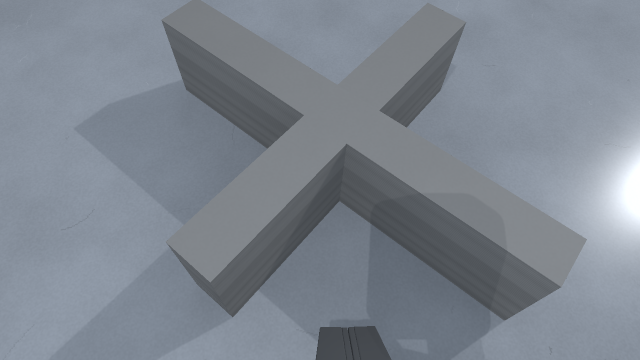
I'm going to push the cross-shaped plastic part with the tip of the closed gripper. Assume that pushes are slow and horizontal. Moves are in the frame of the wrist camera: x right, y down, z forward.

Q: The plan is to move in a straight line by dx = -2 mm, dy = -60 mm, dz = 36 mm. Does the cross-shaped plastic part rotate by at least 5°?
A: No

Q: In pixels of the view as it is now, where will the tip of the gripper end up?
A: [336, 134]

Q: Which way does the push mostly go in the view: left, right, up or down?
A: up

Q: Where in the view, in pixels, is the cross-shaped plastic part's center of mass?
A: [338, 146]

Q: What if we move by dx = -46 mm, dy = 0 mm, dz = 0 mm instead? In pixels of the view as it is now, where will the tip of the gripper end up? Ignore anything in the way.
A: [167, 350]

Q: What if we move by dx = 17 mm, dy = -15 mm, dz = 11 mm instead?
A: [406, 281]

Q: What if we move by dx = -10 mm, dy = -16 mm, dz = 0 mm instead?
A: [310, 288]
